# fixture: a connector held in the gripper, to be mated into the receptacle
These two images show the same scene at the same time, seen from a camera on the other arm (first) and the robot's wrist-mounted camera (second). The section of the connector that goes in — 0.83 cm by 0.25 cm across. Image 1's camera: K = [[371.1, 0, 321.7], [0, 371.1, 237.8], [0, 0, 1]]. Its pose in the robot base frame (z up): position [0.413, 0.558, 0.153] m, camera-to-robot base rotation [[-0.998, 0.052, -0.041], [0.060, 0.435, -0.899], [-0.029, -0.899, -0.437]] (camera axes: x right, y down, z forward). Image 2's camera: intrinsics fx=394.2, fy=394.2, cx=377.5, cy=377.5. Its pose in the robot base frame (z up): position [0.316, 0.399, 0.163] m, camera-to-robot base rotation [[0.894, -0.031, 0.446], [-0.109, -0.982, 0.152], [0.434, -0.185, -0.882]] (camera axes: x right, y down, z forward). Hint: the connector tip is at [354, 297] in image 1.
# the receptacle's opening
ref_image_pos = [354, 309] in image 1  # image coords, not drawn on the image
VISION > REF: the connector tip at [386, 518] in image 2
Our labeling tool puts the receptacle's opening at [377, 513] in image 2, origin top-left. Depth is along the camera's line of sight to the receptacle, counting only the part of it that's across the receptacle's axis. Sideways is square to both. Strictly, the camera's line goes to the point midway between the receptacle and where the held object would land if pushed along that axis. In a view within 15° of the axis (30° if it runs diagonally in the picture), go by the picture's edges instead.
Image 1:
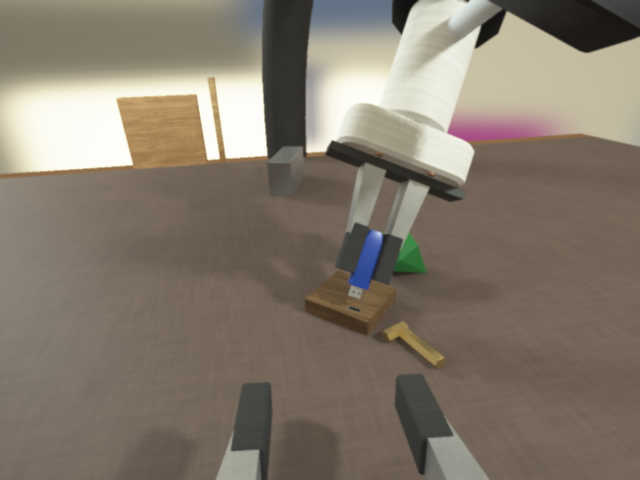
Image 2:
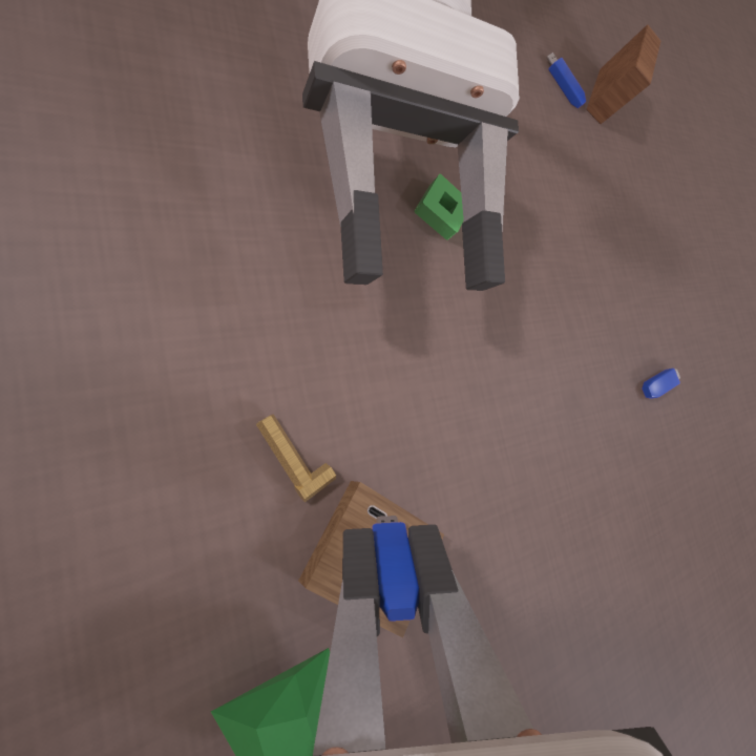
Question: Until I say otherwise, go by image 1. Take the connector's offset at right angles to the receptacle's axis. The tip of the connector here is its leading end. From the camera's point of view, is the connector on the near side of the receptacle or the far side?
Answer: The far side.
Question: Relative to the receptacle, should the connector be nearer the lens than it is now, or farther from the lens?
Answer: Nearer
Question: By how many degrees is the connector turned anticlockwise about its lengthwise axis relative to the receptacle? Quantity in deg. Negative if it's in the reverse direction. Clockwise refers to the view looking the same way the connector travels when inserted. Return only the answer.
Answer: 38.1
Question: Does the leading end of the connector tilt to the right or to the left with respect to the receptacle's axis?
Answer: left
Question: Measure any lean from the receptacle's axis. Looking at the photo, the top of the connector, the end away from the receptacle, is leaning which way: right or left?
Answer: right
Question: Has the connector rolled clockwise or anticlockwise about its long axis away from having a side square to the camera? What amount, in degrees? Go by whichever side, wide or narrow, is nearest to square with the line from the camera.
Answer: Hard to tell from this view: probably between 9.0° clockwise and 20.0° anticlockwise. I'd look again from closer, or from another side.
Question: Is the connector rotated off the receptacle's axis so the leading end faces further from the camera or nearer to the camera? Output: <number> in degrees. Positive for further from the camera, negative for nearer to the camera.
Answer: -30.8
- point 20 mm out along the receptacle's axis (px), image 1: [354, 282]
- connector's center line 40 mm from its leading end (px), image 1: [374, 236]
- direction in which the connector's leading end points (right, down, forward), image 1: [-0.32, 0.95, -0.05]
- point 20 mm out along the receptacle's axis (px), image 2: [401, 520]
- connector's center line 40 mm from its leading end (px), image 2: [399, 604]
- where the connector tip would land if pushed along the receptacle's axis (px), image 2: [377, 515]
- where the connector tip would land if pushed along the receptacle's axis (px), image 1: [354, 308]
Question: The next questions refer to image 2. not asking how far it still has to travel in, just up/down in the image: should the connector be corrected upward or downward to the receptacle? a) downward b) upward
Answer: b
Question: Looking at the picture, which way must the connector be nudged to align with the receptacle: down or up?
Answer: Up
